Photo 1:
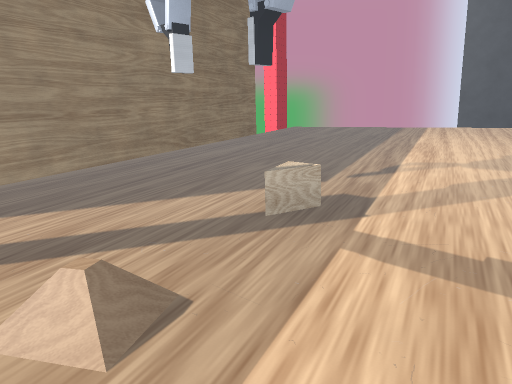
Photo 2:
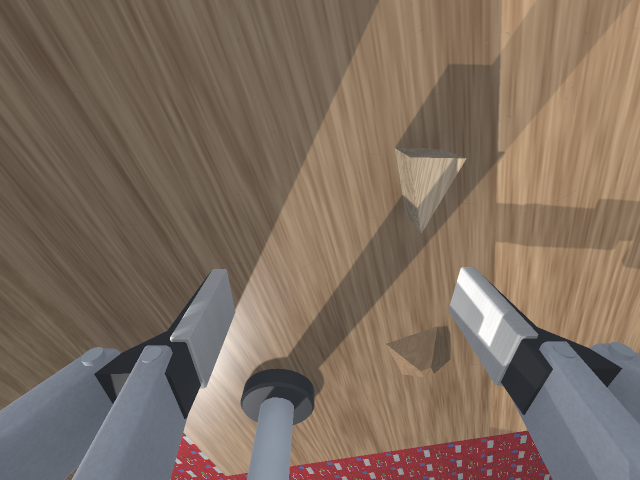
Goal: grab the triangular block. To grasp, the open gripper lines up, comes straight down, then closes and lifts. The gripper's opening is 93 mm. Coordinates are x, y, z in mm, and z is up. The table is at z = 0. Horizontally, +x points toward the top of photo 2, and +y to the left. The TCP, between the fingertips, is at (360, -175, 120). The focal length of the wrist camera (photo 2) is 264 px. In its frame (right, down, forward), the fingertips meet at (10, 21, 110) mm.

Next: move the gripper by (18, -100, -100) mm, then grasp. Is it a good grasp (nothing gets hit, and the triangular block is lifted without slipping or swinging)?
No.

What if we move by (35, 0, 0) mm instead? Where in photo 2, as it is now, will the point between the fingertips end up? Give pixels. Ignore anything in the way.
(346, 213)

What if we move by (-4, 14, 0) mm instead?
(310, 297)

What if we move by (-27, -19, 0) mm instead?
(380, 336)

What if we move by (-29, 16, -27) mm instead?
(309, 300)

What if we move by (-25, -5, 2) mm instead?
(351, 337)

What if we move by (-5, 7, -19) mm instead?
(324, 275)

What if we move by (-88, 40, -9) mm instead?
(269, 397)

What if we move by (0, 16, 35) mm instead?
(300, 363)
